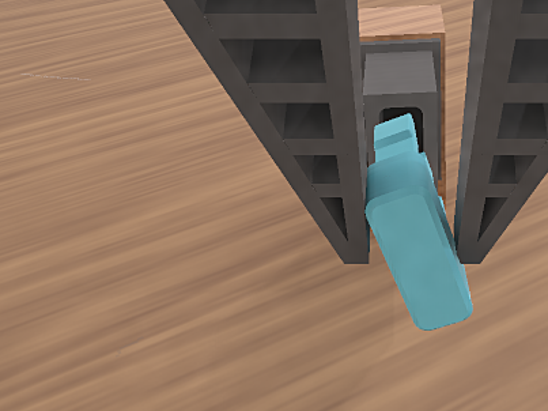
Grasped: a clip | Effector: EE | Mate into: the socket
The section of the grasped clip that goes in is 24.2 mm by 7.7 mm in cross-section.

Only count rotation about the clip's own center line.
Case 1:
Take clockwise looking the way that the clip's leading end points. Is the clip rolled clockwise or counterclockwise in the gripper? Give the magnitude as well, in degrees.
Counterclockwise, 19.8°

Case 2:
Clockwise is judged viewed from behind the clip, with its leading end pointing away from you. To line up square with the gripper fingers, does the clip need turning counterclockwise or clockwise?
Clockwise

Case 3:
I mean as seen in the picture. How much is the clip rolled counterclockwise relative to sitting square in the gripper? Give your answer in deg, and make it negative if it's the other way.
19.8
